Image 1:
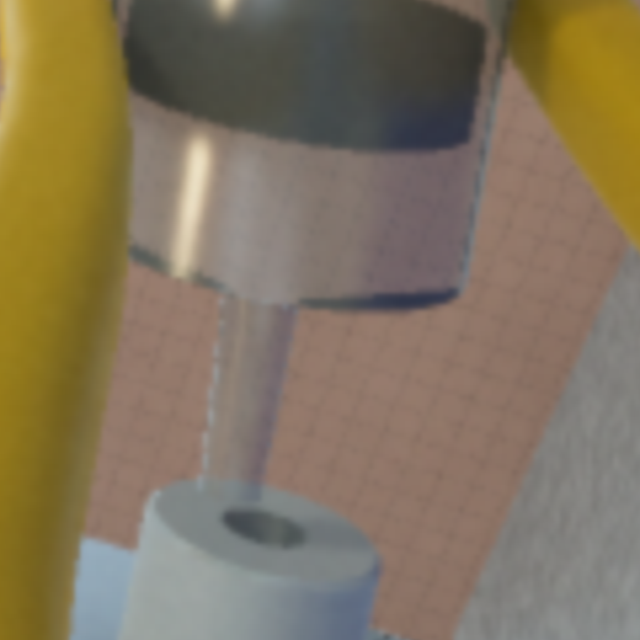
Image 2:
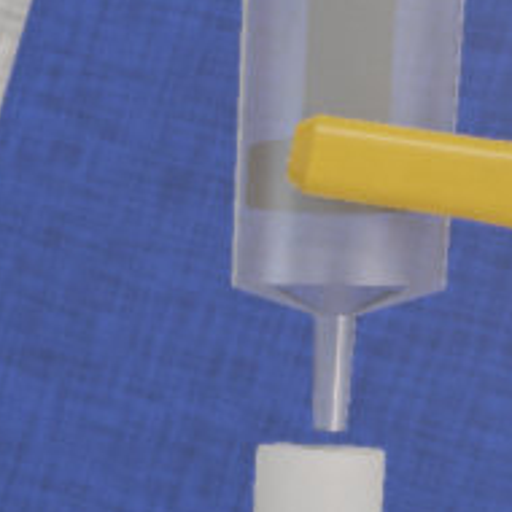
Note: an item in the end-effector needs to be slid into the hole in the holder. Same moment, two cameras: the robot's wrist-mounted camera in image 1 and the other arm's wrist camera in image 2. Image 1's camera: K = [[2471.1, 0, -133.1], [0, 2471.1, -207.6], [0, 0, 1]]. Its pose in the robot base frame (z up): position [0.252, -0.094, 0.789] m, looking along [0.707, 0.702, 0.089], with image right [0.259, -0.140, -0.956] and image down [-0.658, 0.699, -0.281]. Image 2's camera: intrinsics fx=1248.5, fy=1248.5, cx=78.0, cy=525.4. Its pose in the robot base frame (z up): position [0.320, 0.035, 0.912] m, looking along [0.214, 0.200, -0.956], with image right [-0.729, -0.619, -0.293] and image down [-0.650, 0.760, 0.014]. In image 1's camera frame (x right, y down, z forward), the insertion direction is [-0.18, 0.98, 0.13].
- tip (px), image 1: x=230, y=491
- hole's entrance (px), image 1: x=264, y=527
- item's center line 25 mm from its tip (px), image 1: x=294, y=91
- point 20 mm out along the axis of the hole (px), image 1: x=332, y=215
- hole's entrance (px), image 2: x=320, y=447
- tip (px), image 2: x=329, y=429
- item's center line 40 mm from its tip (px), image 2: x=348, y=57
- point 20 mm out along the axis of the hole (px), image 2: x=330, y=271
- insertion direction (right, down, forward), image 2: [-0.03, 0.99, 0.12]
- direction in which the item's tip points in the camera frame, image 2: [-0.02, 0.99, 0.16]
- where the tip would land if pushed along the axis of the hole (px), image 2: x=328, y=448
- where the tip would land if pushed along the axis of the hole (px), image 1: x=222, y=525

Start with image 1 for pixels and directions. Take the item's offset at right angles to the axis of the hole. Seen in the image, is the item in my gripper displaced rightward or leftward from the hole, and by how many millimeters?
Leftward, 2.5 mm

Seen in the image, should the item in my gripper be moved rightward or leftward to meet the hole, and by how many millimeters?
Rightward, 2.5 mm

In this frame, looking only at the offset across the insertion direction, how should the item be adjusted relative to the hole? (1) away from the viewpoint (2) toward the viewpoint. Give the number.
1

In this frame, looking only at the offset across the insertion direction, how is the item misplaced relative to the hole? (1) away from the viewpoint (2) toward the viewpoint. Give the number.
2

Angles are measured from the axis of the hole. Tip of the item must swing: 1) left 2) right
1

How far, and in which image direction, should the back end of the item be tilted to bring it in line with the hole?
3° to the right

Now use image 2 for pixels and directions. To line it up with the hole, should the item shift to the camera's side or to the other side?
the other side

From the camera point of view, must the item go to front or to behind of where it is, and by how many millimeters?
To behind, 2.7 mm
